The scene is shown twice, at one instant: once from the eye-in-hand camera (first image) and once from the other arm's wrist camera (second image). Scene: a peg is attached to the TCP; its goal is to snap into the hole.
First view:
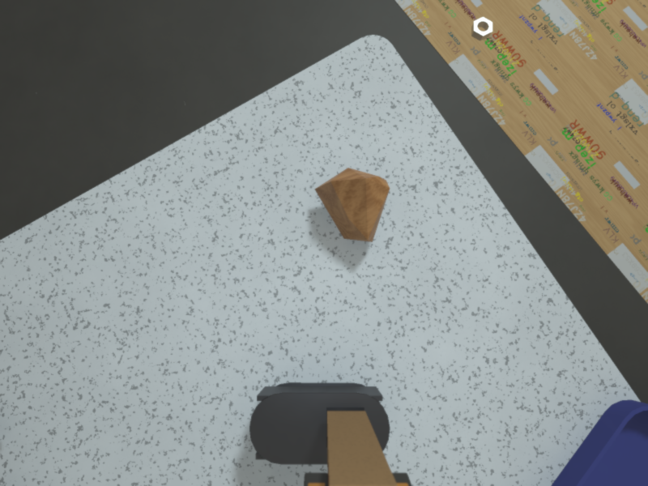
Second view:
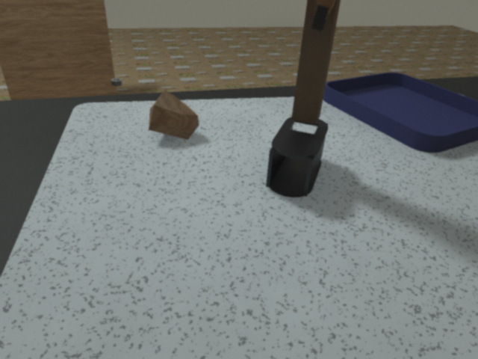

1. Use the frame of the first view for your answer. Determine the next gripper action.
It's lined up and straight, so slide it straight in.
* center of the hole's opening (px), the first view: (345, 427)
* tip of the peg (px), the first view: (346, 431)
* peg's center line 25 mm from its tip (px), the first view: (348, 444)
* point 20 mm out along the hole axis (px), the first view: (347, 437)
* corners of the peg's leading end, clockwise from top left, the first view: (327, 411), (365, 411), (365, 451), (327, 451)
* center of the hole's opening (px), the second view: (304, 126)
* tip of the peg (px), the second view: (305, 117)
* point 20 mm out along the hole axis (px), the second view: (307, 104)
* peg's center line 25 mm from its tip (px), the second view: (310, 89)
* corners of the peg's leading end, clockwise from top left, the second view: (296, 111), (320, 115), (315, 124), (291, 119)
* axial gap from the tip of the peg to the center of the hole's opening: 8.3 mm
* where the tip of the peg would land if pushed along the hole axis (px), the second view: (304, 126)
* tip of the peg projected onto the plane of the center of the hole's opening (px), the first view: (345, 427)
